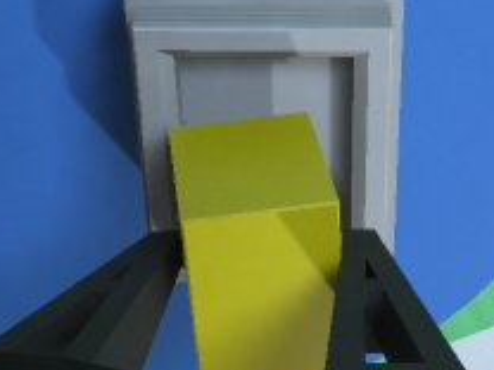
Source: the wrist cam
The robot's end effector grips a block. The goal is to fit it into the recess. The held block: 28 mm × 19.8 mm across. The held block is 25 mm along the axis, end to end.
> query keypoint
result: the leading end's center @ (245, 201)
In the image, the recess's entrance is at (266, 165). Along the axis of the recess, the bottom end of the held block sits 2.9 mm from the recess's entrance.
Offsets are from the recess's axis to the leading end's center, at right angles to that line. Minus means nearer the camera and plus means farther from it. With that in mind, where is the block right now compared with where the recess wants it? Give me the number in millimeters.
+4.8 mm
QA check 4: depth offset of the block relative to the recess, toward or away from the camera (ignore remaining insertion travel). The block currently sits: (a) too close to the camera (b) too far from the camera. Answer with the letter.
b
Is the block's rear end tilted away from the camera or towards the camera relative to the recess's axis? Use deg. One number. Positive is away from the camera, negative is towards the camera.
-2.4
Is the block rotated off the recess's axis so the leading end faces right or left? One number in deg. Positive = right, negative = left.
-9.6
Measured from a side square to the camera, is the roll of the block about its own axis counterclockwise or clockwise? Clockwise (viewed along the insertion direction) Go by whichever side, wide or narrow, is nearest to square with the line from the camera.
clockwise
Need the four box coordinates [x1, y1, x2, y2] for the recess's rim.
[172, 63, 354, 257]
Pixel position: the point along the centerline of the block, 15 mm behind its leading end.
(258, 258)
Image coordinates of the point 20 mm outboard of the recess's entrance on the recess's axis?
(260, 244)
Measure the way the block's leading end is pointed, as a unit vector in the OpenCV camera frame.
[-0.20, -0.51, 0.84]
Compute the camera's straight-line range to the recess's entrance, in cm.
17.0 cm
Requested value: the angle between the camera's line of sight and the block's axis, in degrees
32.5
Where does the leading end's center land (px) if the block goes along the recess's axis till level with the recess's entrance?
(246, 190)
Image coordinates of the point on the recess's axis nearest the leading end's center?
(265, 175)
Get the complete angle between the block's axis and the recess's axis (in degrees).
9.9
